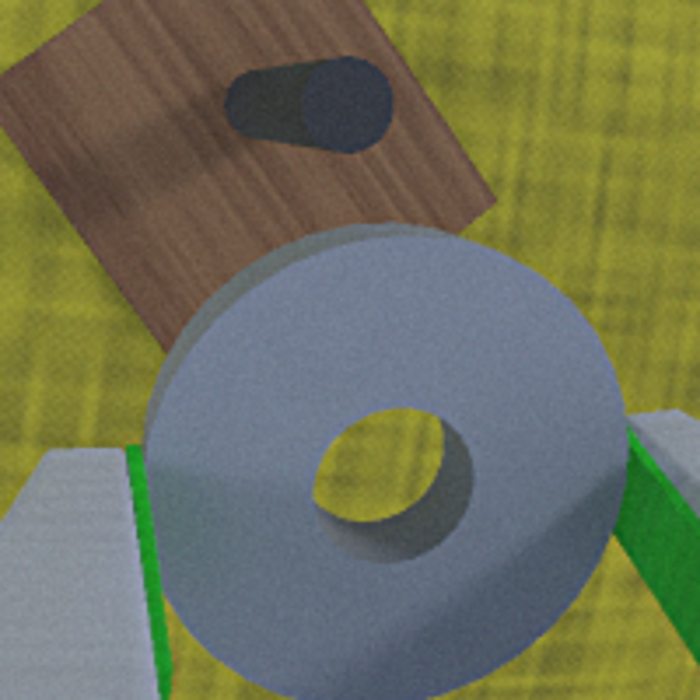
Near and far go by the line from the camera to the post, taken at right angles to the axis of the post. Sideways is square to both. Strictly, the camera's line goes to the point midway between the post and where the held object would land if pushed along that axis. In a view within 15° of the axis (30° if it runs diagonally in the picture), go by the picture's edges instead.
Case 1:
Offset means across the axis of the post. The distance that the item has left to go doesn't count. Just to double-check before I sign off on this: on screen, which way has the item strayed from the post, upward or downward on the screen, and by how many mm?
Downward, 33 mm
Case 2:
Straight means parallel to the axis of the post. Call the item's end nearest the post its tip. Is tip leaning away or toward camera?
away
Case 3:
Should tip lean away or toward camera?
toward
